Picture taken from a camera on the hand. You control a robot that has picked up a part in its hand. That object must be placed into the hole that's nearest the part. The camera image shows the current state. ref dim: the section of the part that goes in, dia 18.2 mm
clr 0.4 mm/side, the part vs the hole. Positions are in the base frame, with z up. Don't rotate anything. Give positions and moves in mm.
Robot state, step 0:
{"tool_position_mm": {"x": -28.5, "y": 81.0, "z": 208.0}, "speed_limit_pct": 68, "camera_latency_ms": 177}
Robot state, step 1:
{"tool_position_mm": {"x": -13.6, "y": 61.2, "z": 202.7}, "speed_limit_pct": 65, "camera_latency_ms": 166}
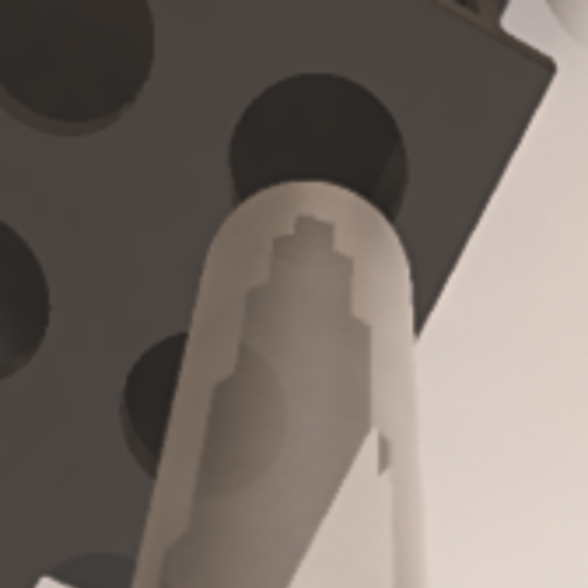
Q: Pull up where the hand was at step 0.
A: {"x": -28.5, "y": 81.0, "z": 208.0}
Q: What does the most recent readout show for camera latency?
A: 166 ms
